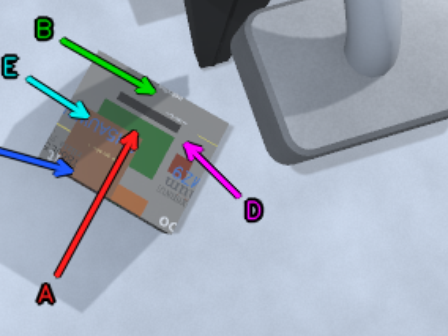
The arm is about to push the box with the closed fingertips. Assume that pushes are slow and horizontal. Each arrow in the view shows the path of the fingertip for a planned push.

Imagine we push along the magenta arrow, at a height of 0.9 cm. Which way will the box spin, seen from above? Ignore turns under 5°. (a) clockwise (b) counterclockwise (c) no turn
b
